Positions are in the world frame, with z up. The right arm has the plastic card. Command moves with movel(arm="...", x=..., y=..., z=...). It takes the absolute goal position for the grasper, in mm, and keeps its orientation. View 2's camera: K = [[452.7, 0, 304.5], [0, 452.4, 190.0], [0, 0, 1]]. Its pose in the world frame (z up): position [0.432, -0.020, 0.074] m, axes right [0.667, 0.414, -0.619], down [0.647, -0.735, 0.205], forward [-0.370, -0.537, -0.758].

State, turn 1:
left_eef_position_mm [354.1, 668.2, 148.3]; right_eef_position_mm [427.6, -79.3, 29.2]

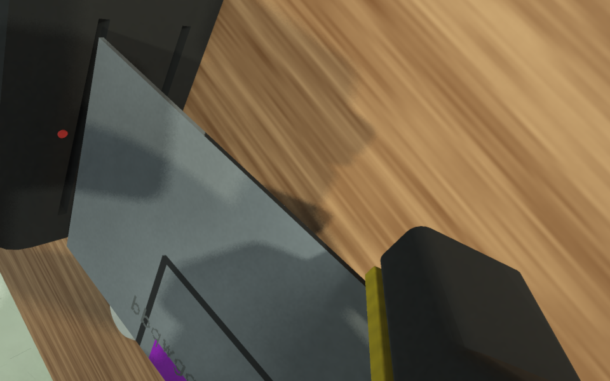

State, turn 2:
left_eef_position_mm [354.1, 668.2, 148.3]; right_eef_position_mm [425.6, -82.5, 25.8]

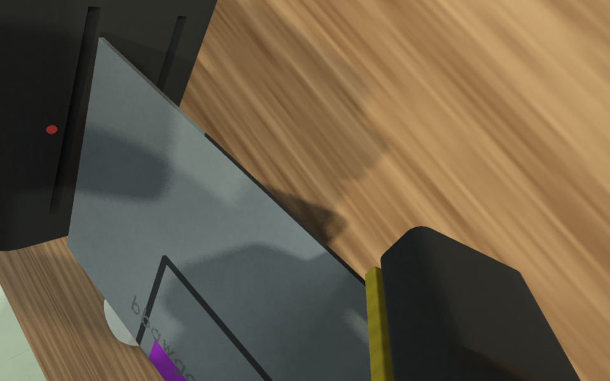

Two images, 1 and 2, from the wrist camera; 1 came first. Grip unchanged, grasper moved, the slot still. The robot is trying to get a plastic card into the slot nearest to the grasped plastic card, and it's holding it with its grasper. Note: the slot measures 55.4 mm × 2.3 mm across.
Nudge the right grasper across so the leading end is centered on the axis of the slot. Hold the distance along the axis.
movel(arm="right", x=425.7, y=-79.6, z=25.8)

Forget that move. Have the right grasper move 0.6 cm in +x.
movel(arm="right", x=431.6, y=-82.5, z=25.8)
